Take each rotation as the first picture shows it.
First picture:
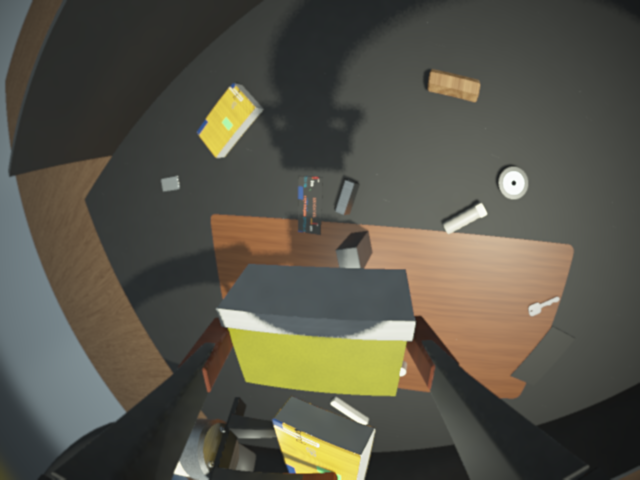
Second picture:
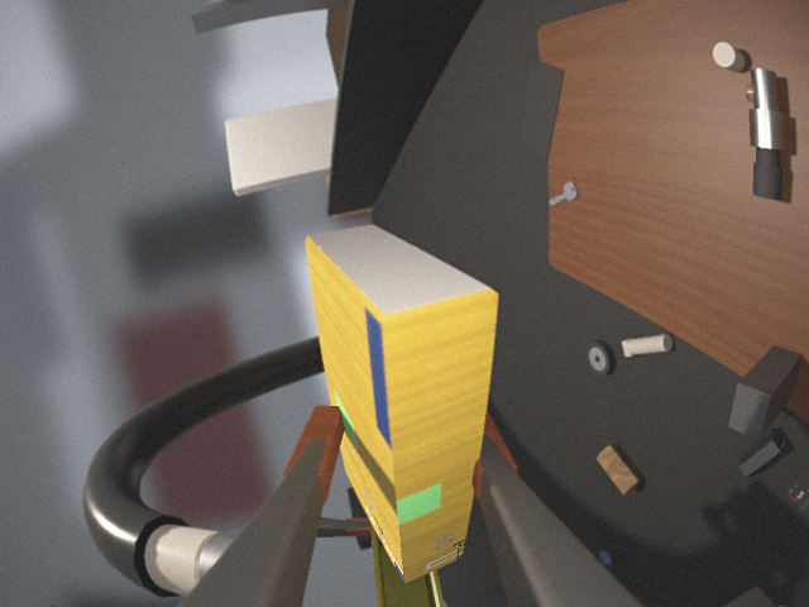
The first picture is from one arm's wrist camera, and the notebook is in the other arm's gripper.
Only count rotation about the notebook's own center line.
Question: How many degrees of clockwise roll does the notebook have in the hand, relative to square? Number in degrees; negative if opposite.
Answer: +24
